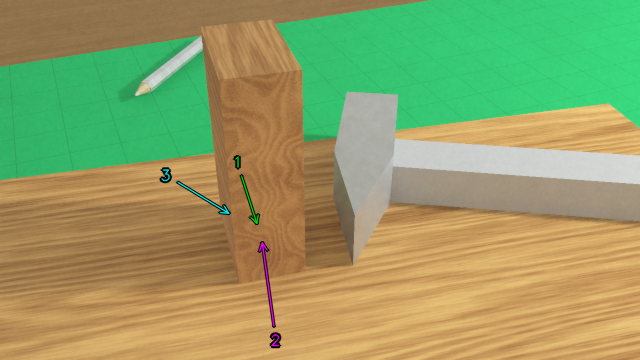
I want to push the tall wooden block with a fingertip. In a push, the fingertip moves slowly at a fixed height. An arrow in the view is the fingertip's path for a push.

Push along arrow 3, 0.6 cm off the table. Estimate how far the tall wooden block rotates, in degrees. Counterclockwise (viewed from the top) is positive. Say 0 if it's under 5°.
0
